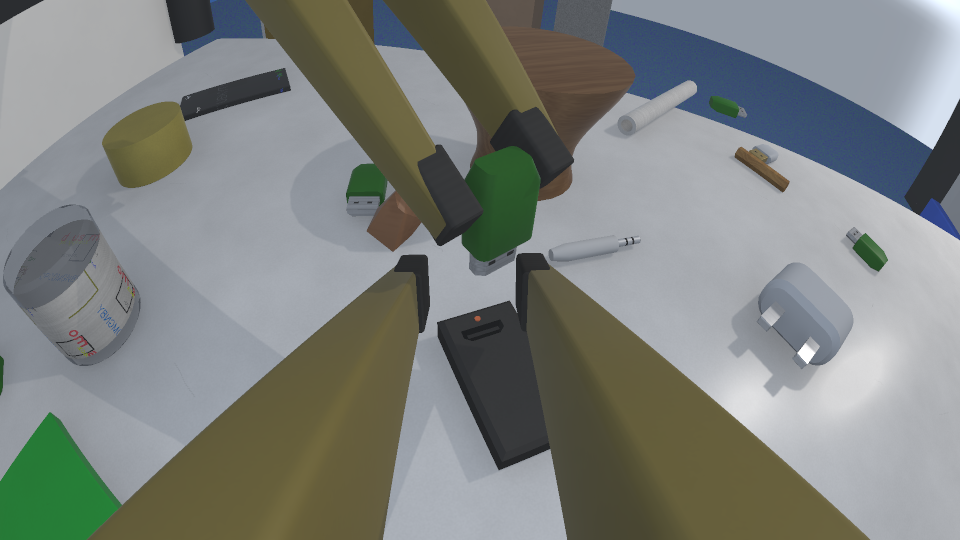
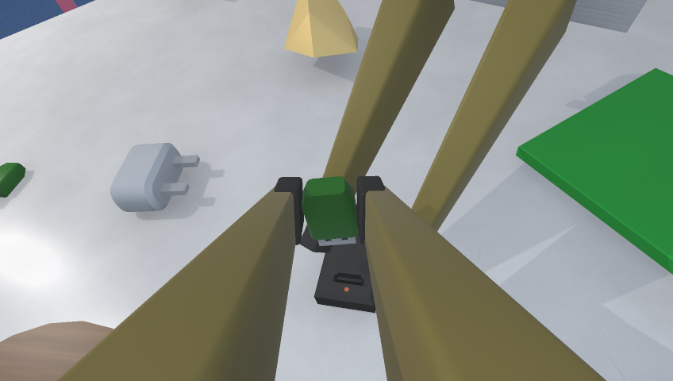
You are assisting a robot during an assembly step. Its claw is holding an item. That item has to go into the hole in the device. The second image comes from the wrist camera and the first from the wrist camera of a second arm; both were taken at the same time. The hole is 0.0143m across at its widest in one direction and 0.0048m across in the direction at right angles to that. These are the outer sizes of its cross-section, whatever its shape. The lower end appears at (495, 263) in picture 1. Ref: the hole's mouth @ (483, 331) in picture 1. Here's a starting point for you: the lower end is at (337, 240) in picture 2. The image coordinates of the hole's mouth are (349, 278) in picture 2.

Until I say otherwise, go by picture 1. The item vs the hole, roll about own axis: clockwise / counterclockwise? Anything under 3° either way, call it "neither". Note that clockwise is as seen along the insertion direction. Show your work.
Across its lower end, its midline runs from (474, 274) to (514, 253)
Matched to the hole, that would run from (471, 270) to (518, 256)
So it's rolled about 13° counterclockwise
Answer: counterclockwise

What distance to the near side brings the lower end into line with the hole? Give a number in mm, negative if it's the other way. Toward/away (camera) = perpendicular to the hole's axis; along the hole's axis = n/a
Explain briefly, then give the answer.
Picture 1: lower end at (495, 263), hole at (483, 331)
Picture 2: lower end at (337, 240), hole at (349, 278)
Let g be the gap along the axis, d the offset away from picture 1's camera, and s the offset to the right in picture 1
s ≈ 0.6 mm
In picture 1 it looks 18.4 mm out along the axis: 0.57 g + 0.82 d = 18.4
In picture 2 it looks 15.2 mm out along the axis: 0.44 g - 0.49 d + 0.75 s = 15.2
Solving: g = 33.0 mm, d = -0.5 mm
Answer: -0.5

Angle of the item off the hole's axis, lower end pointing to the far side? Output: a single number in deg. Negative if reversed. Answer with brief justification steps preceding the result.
If it were straight, the item would be seen about 44° from end-on
It's seen about 43° from end-on
Its top leans 44 - 43 = 1° to the near side, so its lower end points to the far side
Answer: +1
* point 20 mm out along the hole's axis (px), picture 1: (488, 292)
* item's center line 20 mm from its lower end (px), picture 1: (499, 206)
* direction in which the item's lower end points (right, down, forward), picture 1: [-0.03, 0.66, 0.75]
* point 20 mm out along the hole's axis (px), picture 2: (342, 257)
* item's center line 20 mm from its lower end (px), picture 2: (330, 210)
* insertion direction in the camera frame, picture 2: [0.16, 0.61, 0.77]
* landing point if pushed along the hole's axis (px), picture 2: (348, 277)
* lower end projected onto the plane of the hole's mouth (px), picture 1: (485, 332)
